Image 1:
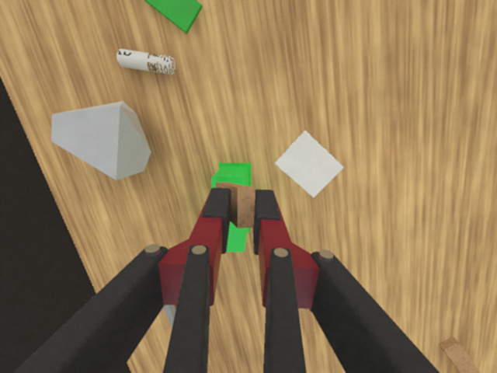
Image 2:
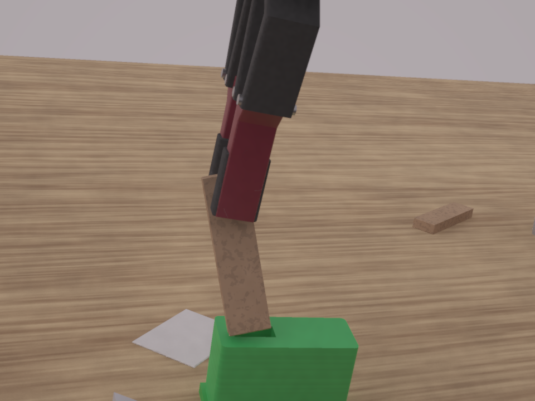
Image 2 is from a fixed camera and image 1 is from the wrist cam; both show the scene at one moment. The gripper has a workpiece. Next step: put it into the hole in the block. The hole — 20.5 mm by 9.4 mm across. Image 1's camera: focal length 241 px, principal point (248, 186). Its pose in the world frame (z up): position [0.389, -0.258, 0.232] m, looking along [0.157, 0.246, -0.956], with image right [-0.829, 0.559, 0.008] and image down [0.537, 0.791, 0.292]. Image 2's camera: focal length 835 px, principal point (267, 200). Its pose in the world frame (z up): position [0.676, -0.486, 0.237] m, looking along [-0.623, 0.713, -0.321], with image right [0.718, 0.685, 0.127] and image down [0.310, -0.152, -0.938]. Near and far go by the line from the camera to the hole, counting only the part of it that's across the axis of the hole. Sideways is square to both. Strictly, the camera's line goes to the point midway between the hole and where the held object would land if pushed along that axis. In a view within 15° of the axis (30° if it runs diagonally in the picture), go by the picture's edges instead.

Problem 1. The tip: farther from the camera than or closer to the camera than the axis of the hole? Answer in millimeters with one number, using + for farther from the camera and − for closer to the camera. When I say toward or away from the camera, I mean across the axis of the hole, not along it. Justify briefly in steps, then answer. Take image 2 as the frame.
Image 2: tip at (249, 330), hole at (253, 331)
Image 1: tip at (221, 194), hole at (228, 197)
Let g be the gap along the axis, d the offset away from image 2's camera, and s the offset to the right in image 2
s ≈ -2.2 mm
In image 2 it looks 0.2 mm out along the axis: 0.84 g + 0.54 d = 0.2
In image 1 it looks -5.8 mm across the axis (right is positive): 0.99 d + 0.16 s = -5.8
Solving: g = 3.8 mm, d = -5.5 mm
Answer: -5.5
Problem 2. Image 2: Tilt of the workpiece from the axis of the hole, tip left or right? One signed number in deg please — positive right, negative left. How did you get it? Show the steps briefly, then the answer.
Tip at (249, 330)
50 mm back along its center line: (232, 228)
If it were straight, that would be at (264, 237)
The difference has a component of 33.9 px left
At about 2.17 px/mm, that's 33.9 / 2.17 = 15.6 mm
Its tail end leans asin(15.6 / 50) = 18° that way, so its tip points right
Answer: 18
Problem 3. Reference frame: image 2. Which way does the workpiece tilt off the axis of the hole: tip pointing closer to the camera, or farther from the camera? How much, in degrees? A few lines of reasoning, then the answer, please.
If it were straight, the workpiece would be seen about 58° from end-on
It's seen about 75° from end-on
Its tail end leans 75 - 58 = 17° farther from the camera, so its tip points closer to the camera
Answer: 17° closer
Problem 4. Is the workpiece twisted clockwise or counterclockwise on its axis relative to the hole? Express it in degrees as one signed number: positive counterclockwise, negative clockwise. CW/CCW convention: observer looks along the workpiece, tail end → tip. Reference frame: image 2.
-2
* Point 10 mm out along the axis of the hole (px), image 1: (226, 201)
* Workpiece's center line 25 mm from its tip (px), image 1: (227, 197)
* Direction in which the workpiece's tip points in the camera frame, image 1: [-0.27, -0.05, 0.96]
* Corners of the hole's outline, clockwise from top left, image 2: (231, 325), (272, 326), (276, 337), (234, 336)
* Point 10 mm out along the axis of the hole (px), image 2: (256, 313)
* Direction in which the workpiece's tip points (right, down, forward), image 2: [0.16, 0.98, 0.11]
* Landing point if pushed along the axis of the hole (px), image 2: (248, 336)
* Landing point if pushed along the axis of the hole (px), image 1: (222, 193)
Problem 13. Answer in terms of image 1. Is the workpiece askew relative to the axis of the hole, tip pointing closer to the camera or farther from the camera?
Farther
